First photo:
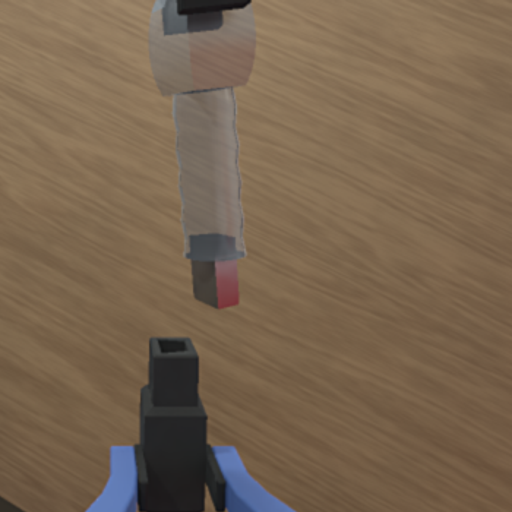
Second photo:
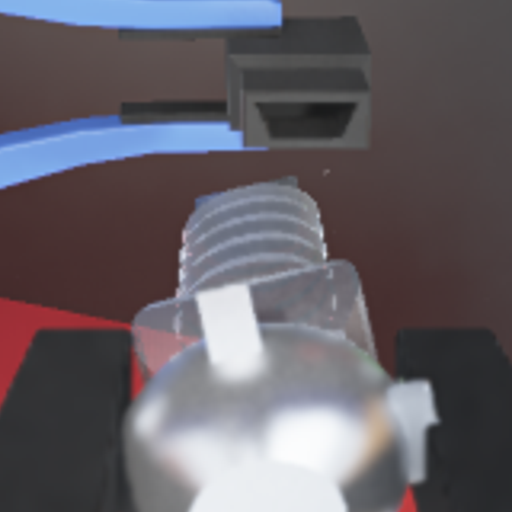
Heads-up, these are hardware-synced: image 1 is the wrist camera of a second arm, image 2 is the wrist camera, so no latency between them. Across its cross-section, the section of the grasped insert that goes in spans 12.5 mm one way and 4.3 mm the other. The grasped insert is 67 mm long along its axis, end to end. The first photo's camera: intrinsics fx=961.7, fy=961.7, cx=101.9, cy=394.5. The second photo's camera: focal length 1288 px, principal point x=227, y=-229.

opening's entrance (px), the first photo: x=173, y=345
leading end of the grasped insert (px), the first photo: x=217, y=302
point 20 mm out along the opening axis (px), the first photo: x=175, y=231
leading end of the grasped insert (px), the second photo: x=249, y=203
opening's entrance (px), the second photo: x=306, y=121
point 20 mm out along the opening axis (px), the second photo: x=321, y=187
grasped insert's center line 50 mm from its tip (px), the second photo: x=260, y=406
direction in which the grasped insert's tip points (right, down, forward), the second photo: [0.00, 0.00, 1.00]
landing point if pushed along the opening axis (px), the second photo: x=247, y=173
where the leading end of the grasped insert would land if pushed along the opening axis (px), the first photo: x=216, y=354

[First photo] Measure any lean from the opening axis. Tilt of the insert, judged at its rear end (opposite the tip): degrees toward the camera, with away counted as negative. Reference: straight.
2°

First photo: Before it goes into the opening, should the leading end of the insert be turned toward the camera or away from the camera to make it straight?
toward

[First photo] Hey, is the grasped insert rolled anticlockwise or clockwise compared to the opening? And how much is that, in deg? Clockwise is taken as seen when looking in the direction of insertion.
anticlockwise, 13°

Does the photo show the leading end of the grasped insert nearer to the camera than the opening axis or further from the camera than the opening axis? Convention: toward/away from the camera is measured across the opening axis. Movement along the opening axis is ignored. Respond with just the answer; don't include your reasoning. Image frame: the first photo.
nearer

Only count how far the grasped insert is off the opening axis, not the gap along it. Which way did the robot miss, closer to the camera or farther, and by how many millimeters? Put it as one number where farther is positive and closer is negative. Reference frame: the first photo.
-6.9 mm
